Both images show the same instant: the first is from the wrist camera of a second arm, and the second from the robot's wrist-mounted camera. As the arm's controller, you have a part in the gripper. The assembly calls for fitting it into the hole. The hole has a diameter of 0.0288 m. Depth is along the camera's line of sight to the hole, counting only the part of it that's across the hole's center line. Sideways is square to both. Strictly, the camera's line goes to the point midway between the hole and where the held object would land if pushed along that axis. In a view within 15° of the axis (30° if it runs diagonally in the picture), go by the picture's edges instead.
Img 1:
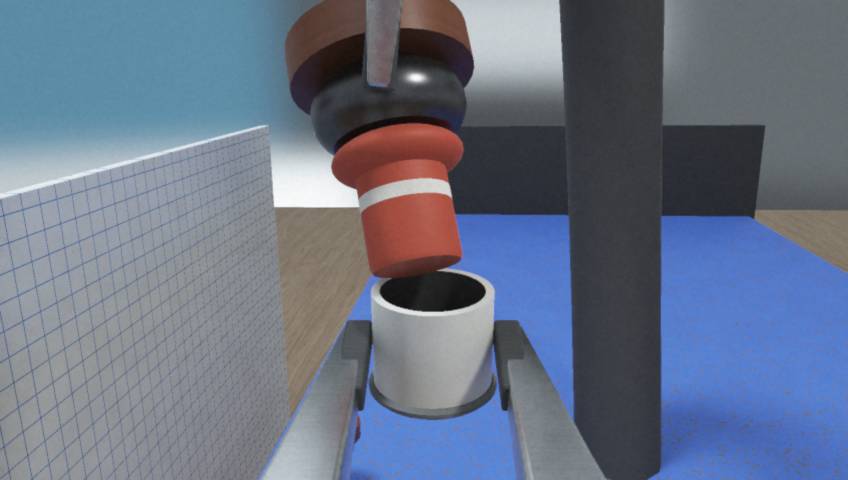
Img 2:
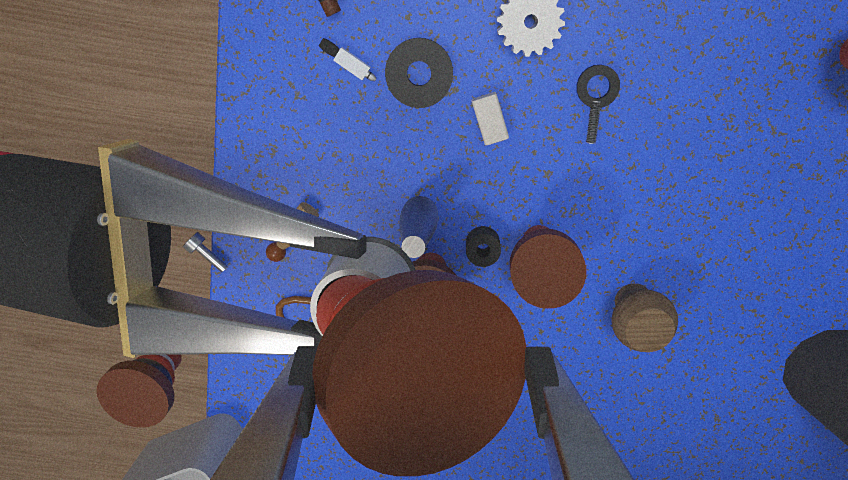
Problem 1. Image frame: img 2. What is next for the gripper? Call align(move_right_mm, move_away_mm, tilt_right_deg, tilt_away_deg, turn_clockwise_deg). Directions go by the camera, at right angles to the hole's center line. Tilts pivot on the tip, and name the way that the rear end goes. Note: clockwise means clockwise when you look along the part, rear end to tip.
align(1.9, 3.7, -24, 23, 0)
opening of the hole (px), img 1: (432, 289)
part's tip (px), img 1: (417, 267)
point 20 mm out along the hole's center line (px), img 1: (432, 218)
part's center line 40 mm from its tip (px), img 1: (392, 128)
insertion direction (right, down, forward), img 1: [0.00, 0.95, 0.32]
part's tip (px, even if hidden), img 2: (351, 310)
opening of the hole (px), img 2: (356, 312)
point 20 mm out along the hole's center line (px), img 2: (342, 339)
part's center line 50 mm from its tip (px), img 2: (408, 359)
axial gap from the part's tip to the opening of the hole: 0.67 cm
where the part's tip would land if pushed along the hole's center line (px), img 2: (355, 301)
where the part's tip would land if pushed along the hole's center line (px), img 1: (417, 290)
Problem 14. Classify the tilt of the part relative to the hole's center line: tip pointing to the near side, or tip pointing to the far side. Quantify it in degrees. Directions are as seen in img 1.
near side, 32°
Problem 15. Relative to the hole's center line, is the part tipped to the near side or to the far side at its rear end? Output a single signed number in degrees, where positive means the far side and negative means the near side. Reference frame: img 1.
32
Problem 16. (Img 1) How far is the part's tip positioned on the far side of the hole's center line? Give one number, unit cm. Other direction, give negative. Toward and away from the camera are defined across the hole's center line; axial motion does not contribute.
-0.03
